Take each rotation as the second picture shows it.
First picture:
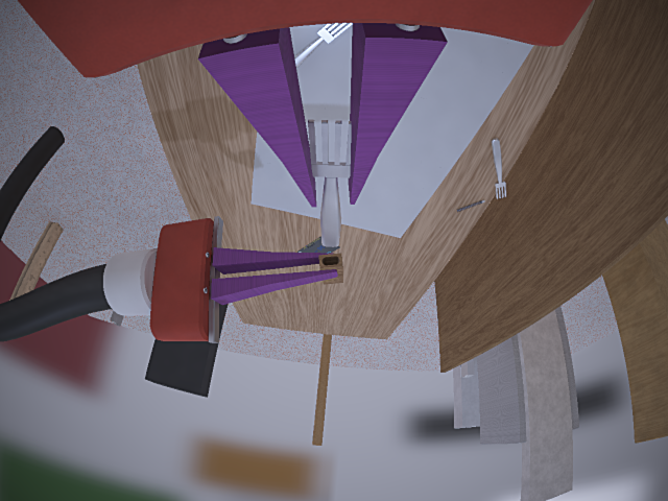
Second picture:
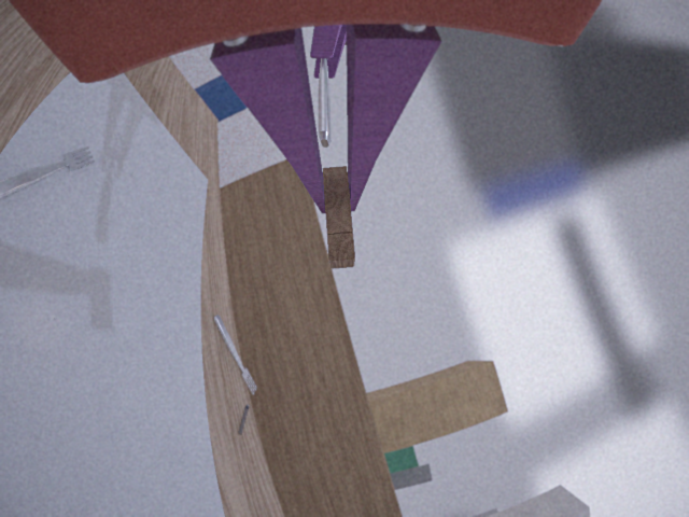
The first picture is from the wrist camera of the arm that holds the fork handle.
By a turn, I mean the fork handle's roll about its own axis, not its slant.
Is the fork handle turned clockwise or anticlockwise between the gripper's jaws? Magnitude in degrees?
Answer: anticlockwise, 6 degrees
